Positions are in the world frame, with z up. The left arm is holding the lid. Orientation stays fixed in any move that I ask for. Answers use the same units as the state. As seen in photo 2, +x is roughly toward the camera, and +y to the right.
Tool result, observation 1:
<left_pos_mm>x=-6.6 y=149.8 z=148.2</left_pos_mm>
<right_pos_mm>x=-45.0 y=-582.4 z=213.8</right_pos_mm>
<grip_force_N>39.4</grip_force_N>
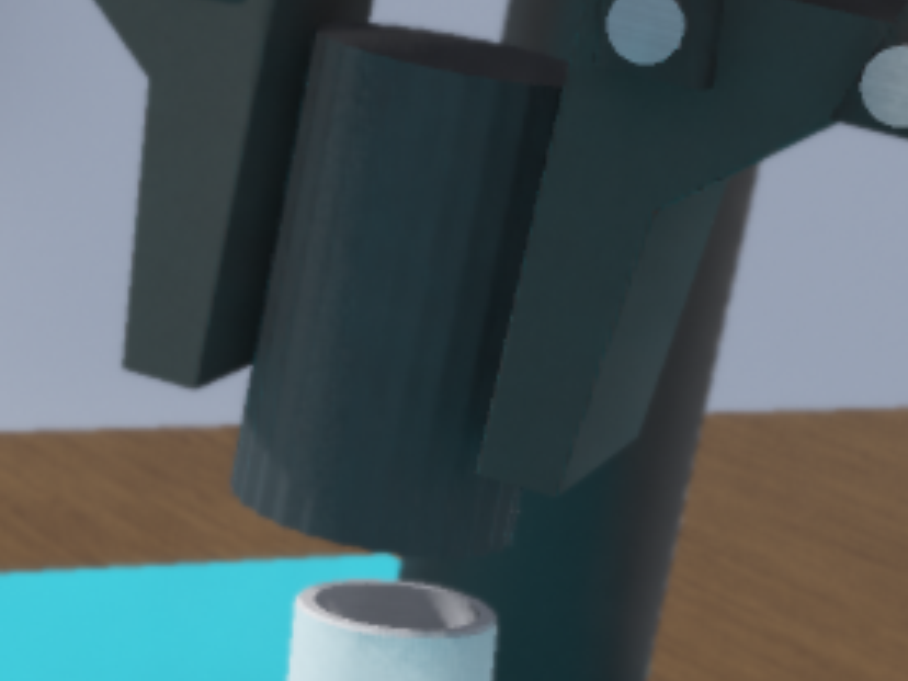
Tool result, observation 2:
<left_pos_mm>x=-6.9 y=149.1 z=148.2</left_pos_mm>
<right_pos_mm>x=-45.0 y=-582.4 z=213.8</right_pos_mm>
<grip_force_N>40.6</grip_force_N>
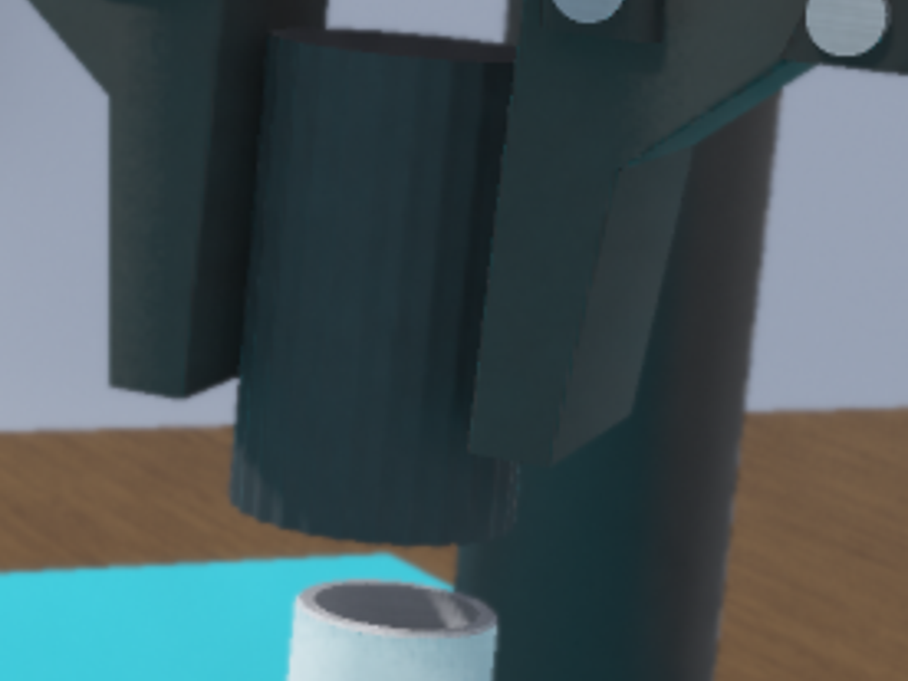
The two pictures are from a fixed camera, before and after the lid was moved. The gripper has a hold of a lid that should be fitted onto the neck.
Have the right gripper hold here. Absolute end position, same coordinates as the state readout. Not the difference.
x=-45.0 y=-582.4 z=213.8
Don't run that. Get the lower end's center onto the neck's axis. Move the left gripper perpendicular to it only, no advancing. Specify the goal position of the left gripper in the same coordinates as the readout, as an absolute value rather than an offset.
x=-5.8 y=151.4 z=148.2
